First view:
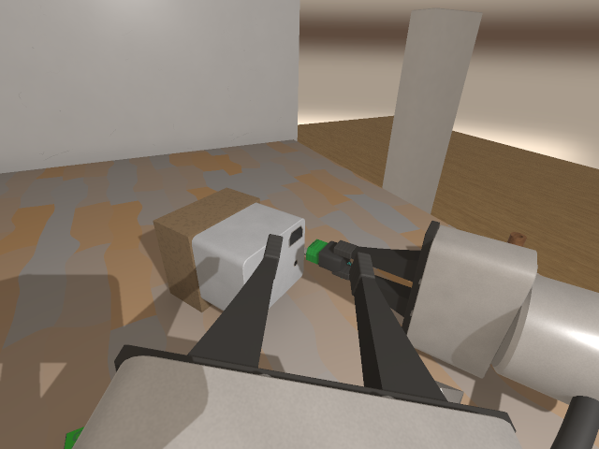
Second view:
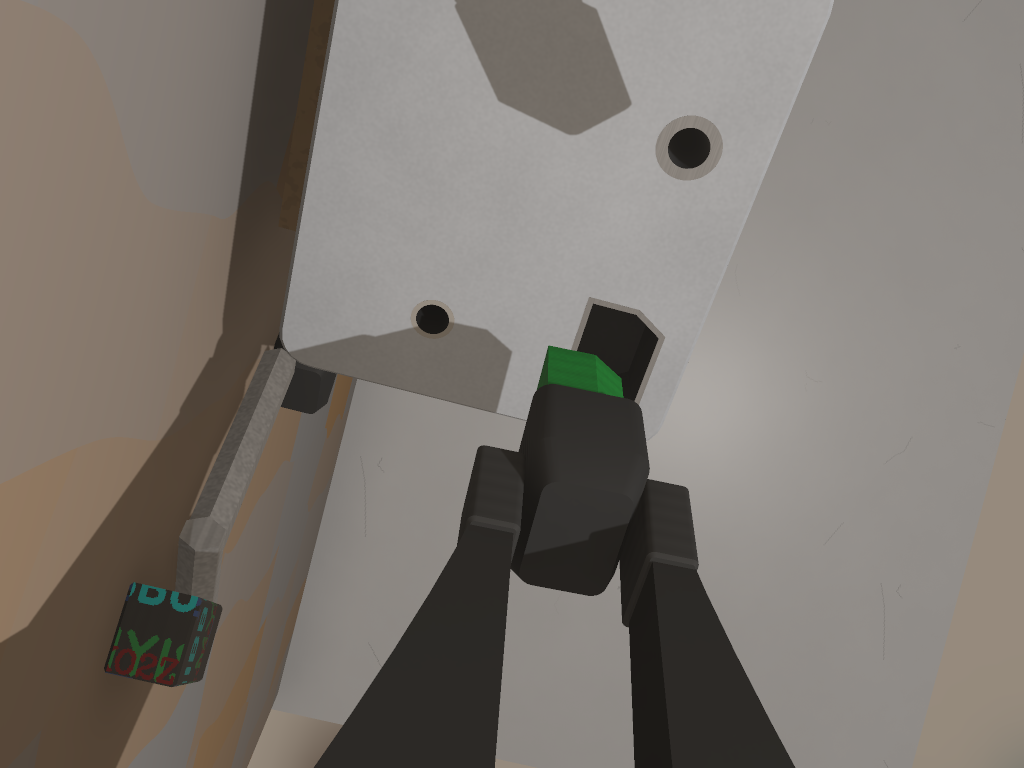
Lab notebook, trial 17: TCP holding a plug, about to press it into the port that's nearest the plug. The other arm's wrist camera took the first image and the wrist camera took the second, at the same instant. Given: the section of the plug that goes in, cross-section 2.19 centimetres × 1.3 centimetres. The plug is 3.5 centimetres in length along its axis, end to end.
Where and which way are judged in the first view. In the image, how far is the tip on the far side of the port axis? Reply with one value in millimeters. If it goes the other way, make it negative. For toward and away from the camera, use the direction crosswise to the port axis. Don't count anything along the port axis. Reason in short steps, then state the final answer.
The first view: tip at x=312, y=248, port at x=296, y=235
The second view: tip at x=571, y=408, port at x=610, y=365
Let g be the gap along the axis, d the offset away from the first view's camera, and s the offset downward in the first view
s ≈ 6.0 mm
In the first view it looks 18.5 mm out along the axis: 0.89 g + 0.46 d - 0.01 s = 18.5
In the second view it looks -6.8 mm across the axis (right is positive): -0.85 d - 0.53 s = -6.8
Solving: g = 18.7 mm, d = 4.3 mm
So: 4.3
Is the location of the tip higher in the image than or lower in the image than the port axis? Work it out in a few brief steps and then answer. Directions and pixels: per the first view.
Tip at x=312, y=248, port at x=296, y=235
Gap along the axis ≈ 18.7 mm
Pushed straight in, it lands at x=295, y=241
Its miss has a component of 6.2 px down in the image
Scale that way ≈ 1.03 px/mm
Offset = 6.2 / 1.03 = 6.0 mm
So: Lower
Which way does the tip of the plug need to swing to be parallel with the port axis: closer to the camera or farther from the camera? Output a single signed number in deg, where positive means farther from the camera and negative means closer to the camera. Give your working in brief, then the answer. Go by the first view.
If it were straight, the plug would be seen about 66° from end-on
It's seen about 65° from end-on
Its rear end leans 66 - 65 = 1° closer to the camera, so its tip points farther from the camera
So: -1
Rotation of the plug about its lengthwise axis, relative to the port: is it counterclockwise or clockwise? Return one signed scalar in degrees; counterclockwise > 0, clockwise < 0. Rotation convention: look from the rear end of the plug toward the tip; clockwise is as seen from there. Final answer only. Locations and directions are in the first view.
3
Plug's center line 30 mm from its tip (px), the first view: x=340, y=259
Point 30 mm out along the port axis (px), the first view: x=323, y=245
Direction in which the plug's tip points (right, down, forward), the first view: [-0.83, -0.28, 0.49]
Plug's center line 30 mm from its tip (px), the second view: x=574, y=519
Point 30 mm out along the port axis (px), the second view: x=615, y=459
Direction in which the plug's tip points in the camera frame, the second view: [0.03, -0.50, 0.86]
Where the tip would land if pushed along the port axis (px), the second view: x=571, y=353
